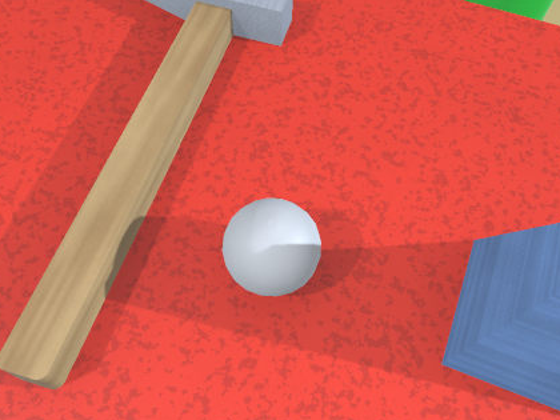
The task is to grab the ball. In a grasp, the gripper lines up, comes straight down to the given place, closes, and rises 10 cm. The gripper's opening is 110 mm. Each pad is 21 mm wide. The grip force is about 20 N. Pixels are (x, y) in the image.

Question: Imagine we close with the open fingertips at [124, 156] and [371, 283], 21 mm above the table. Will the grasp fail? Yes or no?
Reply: No
